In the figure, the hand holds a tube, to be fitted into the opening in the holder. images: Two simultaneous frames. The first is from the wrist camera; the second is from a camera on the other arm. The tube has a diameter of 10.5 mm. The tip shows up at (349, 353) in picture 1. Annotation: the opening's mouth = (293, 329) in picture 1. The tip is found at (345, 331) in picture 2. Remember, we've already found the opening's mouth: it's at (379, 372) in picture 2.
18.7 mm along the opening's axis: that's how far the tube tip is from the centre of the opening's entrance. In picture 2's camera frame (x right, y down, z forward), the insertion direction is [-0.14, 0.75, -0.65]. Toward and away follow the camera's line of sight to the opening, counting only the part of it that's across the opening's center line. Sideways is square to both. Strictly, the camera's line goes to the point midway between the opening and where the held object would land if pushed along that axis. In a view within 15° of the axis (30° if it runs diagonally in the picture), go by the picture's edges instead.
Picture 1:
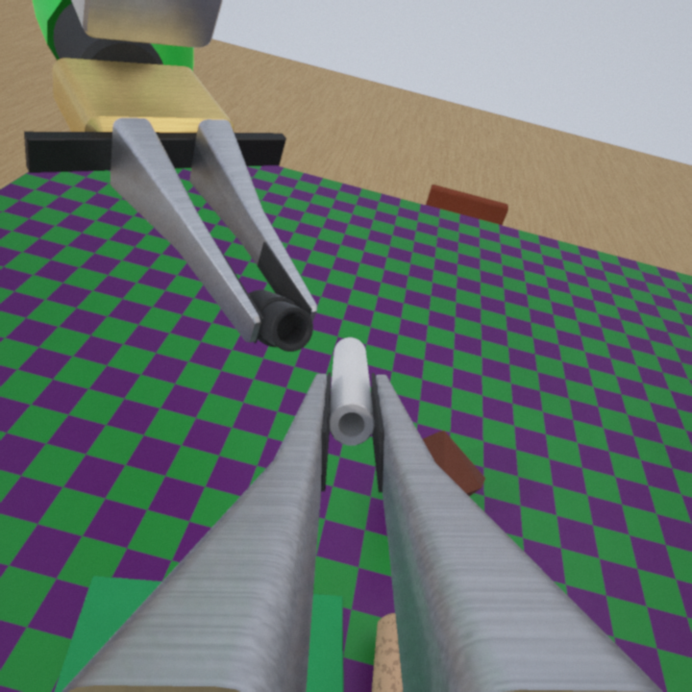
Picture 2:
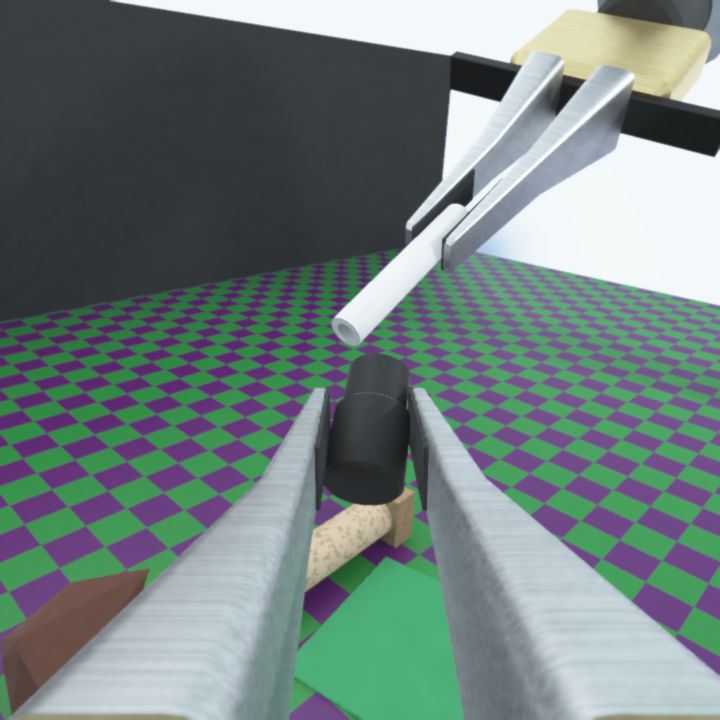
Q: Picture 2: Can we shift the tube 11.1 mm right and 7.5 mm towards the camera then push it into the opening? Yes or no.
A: No. Swing the tube's back end 27.9° left and 5.9° away from the camera, pivoting on its tip. Then make that move, and guide it straight in.
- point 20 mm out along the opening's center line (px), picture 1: (318, 342)
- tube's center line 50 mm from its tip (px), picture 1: (351, 403)
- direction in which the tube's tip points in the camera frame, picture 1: [0.00, -0.23, 0.97]
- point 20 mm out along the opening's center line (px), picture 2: (388, 318)
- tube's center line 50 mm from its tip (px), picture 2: (437, 239)
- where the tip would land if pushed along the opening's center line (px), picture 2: (335, 382)
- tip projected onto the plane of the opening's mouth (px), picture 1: (324, 341)
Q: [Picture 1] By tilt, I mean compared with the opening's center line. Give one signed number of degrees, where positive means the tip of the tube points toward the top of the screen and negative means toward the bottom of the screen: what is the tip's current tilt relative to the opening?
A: 13.2
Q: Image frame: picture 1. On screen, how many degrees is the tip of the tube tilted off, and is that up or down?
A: 13.2°, up
